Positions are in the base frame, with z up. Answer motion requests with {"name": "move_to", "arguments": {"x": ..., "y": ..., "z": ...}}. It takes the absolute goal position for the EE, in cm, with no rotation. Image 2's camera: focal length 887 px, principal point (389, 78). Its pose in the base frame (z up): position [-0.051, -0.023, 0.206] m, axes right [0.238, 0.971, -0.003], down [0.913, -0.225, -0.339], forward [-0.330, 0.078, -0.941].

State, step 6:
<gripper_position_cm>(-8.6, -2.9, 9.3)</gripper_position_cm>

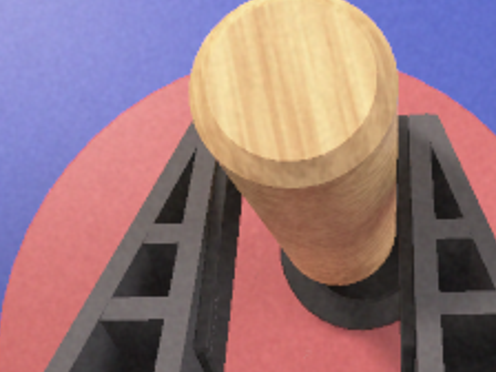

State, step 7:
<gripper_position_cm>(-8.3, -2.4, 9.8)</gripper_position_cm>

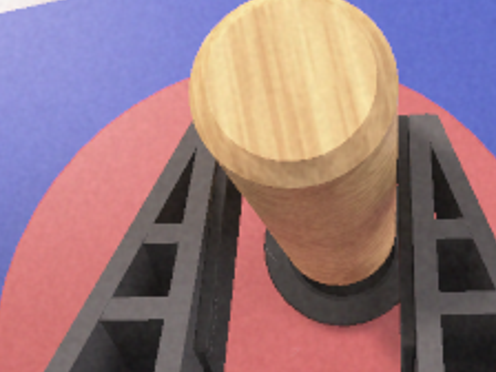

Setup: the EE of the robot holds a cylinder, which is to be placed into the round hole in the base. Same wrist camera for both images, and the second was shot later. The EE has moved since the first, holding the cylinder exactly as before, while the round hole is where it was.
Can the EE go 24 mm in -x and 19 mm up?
{"name": "move_to", "arguments": {"x": -10.7, "y": -2.4, "z": 11.7}}

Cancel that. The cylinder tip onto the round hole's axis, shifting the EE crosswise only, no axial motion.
{"name": "move_to", "arguments": {"x": -8.3, "y": -2.4, "z": 9.8}}
